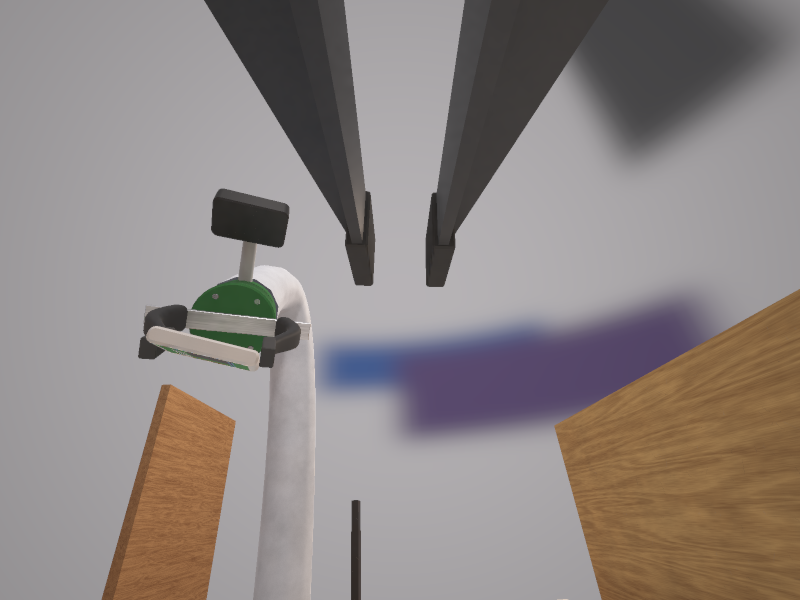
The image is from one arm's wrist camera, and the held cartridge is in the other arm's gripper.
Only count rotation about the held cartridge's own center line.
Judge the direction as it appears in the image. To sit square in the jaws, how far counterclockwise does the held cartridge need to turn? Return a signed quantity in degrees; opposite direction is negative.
10
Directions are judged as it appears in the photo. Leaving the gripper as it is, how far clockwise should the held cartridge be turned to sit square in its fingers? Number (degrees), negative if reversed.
-10
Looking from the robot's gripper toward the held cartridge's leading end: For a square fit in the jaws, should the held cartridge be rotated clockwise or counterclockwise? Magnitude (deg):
Clockwise, 10 deg
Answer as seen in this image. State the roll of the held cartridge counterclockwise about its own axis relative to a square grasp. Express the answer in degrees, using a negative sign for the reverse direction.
-10
